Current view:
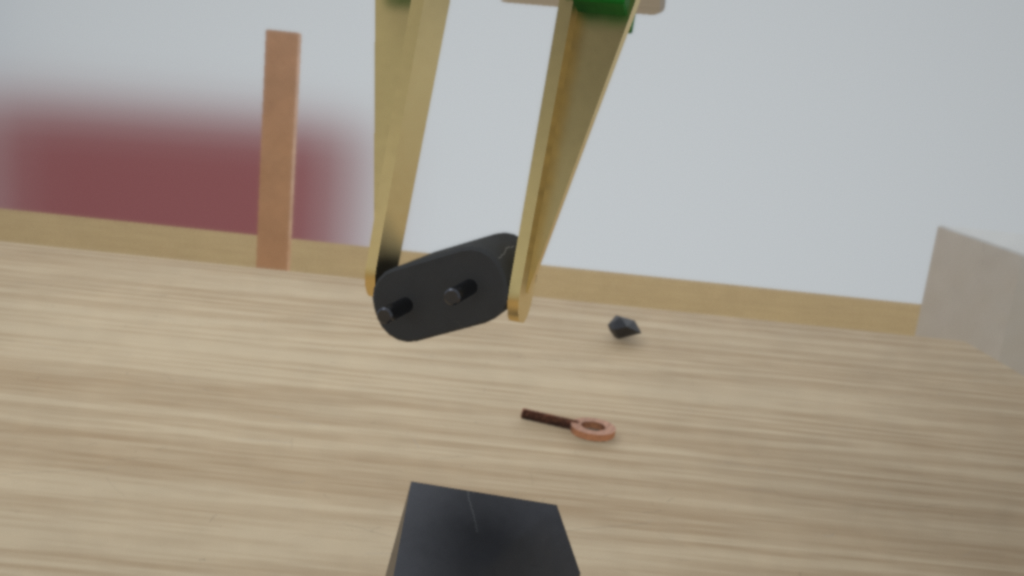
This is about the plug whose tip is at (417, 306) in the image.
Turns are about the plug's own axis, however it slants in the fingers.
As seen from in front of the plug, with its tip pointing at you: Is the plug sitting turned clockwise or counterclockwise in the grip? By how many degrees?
24° counterclockwise
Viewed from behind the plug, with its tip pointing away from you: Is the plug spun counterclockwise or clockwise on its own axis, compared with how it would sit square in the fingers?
Clockwise
